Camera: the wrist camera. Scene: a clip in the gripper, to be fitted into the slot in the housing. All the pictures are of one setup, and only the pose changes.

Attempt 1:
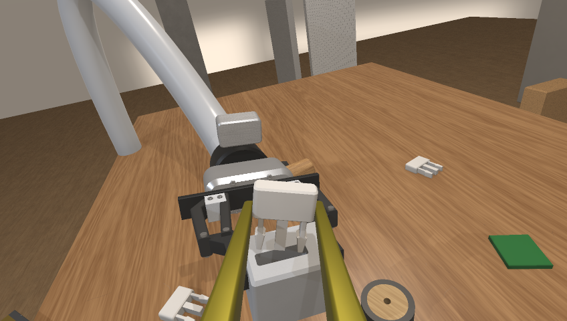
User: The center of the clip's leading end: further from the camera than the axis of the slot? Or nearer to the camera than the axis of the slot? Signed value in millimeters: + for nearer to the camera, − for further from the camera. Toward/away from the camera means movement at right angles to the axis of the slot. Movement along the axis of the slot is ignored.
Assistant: -3.4

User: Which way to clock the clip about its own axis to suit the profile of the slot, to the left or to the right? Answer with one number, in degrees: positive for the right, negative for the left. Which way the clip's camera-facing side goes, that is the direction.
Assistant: 18

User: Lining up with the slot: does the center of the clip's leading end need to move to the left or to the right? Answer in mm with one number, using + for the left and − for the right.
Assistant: -1.2

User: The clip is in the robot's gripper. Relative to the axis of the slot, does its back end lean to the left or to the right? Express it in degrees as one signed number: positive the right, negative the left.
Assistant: 5

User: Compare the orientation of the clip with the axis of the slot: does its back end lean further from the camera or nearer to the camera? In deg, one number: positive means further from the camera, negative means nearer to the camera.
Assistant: 5
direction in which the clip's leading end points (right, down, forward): [-0.09, 0.91, 0.40]

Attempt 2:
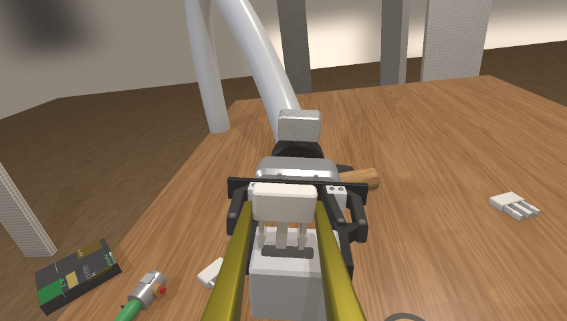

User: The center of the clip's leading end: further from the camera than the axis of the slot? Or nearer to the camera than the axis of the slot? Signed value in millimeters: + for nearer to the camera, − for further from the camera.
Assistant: -3.3

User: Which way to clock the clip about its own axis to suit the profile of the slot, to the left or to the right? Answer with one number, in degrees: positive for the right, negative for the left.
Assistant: -3

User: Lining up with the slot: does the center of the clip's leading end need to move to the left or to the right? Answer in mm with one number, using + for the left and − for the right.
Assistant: -3.8

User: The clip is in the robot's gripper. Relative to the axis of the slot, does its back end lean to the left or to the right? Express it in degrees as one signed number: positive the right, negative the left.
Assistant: 2

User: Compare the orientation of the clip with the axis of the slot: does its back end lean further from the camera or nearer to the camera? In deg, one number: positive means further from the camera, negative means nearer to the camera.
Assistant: 0
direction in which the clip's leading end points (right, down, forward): [-0.06, 0.86, 0.50]

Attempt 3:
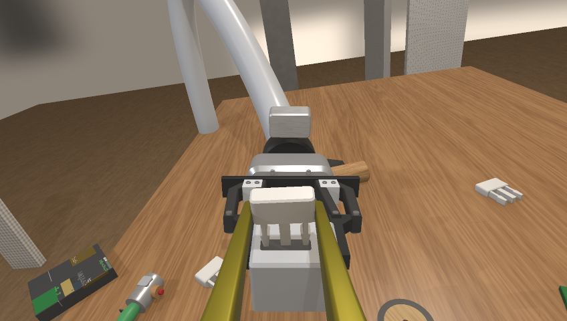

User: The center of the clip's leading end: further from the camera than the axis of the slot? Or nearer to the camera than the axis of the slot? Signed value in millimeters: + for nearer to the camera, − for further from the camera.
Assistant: -2.2

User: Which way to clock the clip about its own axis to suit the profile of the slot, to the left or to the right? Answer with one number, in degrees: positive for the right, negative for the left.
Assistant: 0

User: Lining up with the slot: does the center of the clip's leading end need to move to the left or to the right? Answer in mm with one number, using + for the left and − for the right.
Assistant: 0.1

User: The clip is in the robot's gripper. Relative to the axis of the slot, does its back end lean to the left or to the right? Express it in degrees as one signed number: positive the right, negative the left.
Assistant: -3

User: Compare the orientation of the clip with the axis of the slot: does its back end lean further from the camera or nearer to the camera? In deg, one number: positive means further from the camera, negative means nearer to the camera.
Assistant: -9
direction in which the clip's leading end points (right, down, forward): [0.06, 0.77, 0.63]

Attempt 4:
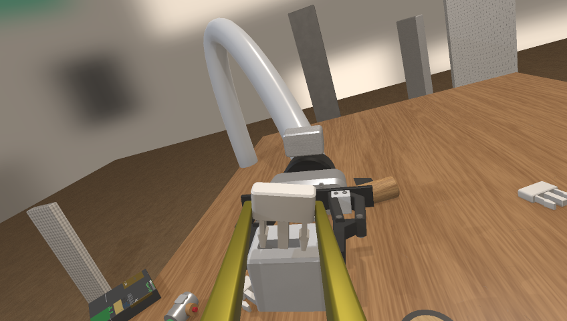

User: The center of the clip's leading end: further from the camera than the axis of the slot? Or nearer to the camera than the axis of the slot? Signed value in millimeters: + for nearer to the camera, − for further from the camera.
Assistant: 12.3

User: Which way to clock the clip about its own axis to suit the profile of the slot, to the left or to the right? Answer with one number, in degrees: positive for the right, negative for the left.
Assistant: -1

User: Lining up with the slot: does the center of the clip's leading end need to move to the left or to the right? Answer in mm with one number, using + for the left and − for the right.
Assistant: 1.3

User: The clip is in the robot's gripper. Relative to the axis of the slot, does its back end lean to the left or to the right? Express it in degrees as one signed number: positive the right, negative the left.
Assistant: 8

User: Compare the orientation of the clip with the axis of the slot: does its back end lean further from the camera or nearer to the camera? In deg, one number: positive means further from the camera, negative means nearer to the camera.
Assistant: -8
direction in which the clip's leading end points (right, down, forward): [0.00, 0.87, 0.50]

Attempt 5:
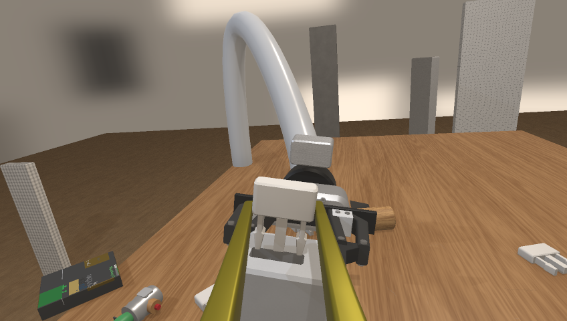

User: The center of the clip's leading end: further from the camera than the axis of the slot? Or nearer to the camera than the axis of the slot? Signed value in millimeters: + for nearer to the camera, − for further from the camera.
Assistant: -3.6

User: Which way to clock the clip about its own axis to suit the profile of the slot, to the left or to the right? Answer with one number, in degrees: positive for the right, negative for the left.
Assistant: -4

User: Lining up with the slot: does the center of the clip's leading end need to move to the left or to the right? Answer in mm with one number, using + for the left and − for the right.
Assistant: 0.9

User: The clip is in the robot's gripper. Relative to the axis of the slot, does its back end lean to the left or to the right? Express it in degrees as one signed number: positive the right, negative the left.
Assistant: 3

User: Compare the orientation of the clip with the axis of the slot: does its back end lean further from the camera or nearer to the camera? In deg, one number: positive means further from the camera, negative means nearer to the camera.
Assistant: 3
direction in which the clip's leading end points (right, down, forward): [-0.10, 0.95, 0.29]

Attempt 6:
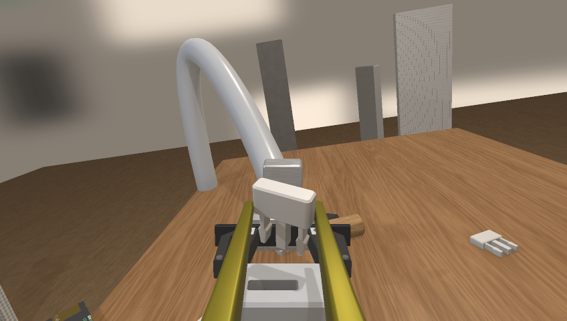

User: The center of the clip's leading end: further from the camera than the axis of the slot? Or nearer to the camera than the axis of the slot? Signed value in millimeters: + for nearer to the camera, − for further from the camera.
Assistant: -4.4

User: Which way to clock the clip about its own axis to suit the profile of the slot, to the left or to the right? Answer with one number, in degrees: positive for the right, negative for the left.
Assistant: 25

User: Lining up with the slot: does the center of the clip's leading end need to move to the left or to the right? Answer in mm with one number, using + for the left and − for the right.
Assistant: 6.3

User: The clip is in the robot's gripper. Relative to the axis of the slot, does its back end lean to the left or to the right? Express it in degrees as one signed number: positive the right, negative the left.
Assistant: 0

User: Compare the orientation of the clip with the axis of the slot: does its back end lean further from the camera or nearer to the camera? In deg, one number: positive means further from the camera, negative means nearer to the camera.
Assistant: -12
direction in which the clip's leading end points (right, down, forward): [0.00, 0.87, 0.50]
